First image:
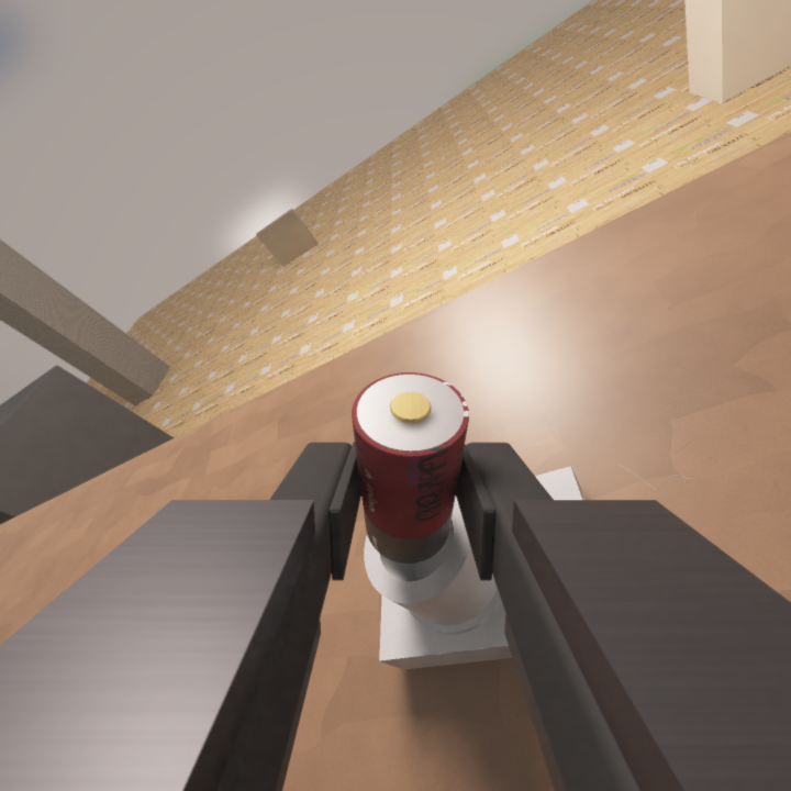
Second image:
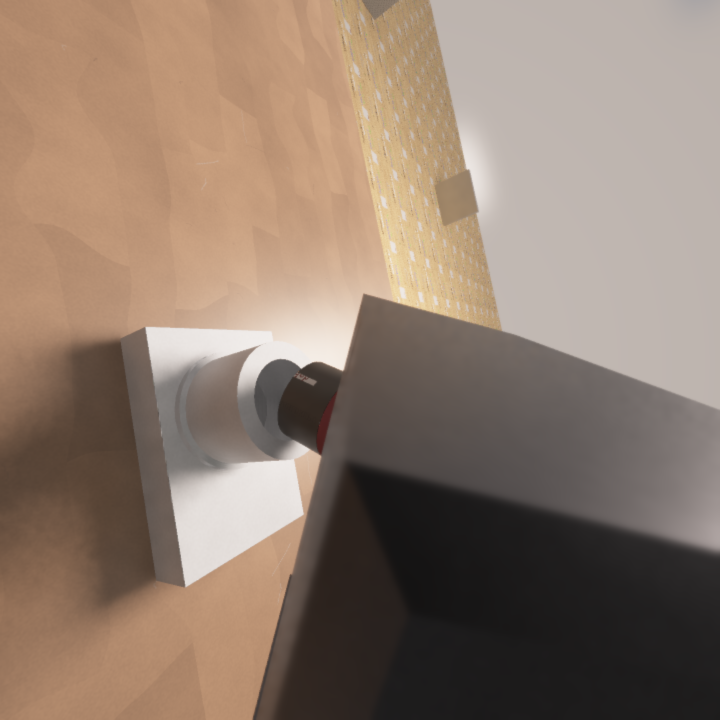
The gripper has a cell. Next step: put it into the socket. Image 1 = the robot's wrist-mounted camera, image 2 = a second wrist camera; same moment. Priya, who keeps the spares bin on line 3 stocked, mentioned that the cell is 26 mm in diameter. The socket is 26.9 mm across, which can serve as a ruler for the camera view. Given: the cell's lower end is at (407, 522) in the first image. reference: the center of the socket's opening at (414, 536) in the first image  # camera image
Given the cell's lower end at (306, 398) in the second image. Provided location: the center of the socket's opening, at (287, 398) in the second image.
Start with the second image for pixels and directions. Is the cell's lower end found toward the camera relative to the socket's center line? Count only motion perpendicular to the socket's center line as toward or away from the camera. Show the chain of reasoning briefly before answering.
The second image: tip at (306, 398), socket at (287, 398)
The first image: tip at (407, 522), socket at (414, 536)
Let g be the gap along the axis, d the offset away from the second image's camera, and s the offset downward in the second image
s ≈ 1.1 mm
In the second image it looks 5.9 mm out along the axis: 0.71 g + 0.7 d = 5.9
In the first image it looks -2.1 mm across the axis (down is positive): -0.73 d - 0.68 s = -2.1
Solving: g = 6.5 mm, d = 1.9 mm
=> No

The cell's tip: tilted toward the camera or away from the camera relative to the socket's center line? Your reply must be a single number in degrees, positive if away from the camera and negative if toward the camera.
-3

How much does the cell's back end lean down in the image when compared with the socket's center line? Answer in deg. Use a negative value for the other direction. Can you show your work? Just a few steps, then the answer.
Tip at (306, 398)
10 mm back along its center line: (330, 410)
If it were straight, that would be at (330, 394)
The difference has a component of 16.5 px down in the image
At about 3.25 px/mm, that's 16.5 / 3.25 = 5.1 mm
Its back end leans asin(5.1 / 10) = 31° that way, so its tip points up in the image
=> 31

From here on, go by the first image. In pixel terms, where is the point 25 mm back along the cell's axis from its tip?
(408, 475)

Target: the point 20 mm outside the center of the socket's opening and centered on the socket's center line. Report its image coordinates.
(380, 509)

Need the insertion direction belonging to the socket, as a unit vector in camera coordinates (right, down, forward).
[0.51, 0.60, 0.62]

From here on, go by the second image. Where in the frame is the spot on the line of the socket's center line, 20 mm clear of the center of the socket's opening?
(335, 389)

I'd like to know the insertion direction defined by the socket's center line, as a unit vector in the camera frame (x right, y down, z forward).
[-0.83, 0.19, 0.52]

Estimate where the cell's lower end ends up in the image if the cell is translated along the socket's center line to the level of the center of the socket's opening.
(291, 401)

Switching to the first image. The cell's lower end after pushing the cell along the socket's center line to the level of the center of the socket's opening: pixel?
(417, 530)

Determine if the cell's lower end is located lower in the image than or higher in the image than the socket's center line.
Higher

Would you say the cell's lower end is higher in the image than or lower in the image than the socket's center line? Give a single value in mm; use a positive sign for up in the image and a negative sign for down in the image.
2.1
